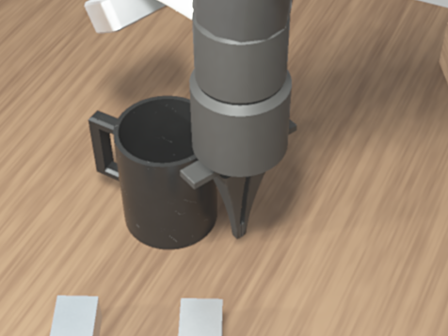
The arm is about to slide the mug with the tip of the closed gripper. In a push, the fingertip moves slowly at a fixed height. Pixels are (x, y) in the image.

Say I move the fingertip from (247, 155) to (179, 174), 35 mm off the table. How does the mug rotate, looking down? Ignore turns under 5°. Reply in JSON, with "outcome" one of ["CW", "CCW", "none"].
{"outcome": "none"}
